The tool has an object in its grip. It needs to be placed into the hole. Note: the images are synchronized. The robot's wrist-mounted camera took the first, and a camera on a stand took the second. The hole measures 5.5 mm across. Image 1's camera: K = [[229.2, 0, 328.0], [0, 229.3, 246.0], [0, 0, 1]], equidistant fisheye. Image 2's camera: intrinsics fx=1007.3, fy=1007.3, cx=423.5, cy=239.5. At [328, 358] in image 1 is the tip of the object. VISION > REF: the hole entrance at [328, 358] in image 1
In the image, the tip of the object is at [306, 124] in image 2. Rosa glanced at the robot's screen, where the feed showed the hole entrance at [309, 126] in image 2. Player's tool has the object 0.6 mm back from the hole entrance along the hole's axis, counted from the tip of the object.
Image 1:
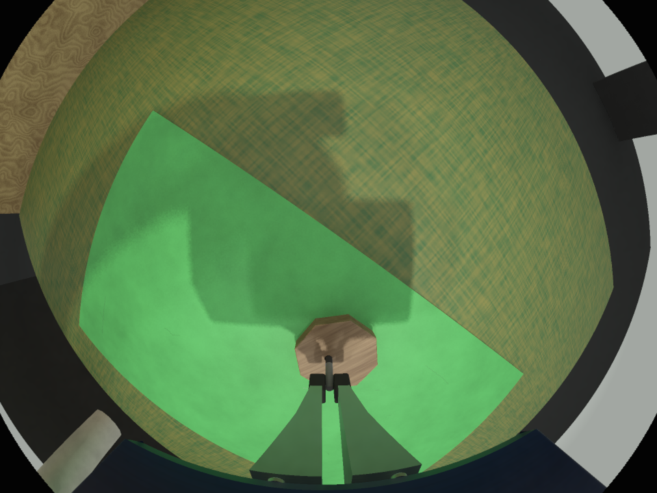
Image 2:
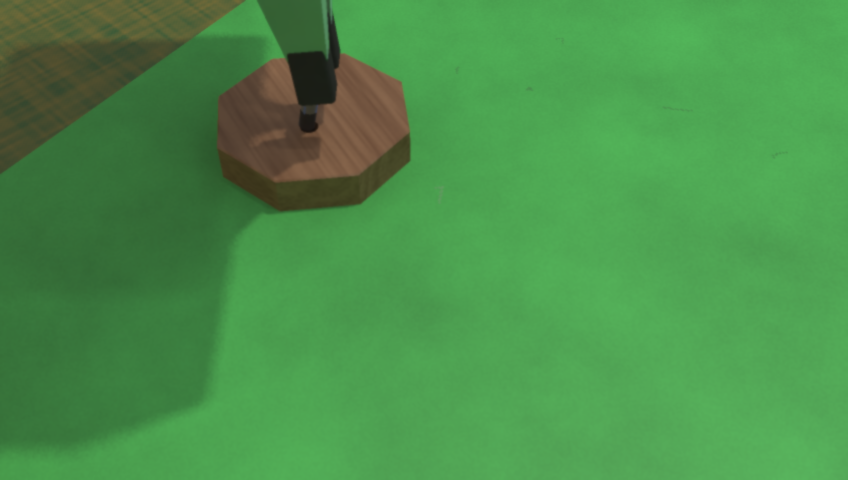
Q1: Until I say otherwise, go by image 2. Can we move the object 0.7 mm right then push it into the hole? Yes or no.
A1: No. Tilt the object's back end 10° left and 3° away from the camera, pivoting on its tip. Then make that move, and guide it straight in.
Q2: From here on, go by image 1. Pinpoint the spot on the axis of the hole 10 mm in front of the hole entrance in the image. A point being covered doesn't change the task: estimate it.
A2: [329, 366]
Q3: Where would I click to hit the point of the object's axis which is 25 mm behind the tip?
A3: [329, 385]
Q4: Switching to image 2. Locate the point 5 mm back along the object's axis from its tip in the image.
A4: [308, 112]
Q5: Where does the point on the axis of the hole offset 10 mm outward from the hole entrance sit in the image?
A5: [306, 100]
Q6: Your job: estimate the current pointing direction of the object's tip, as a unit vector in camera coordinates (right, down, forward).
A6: [-0.18, 0.64, 0.75]
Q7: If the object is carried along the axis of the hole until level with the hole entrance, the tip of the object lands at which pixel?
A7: [307, 126]
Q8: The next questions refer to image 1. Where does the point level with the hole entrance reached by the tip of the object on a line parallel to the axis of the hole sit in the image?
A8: [328, 357]
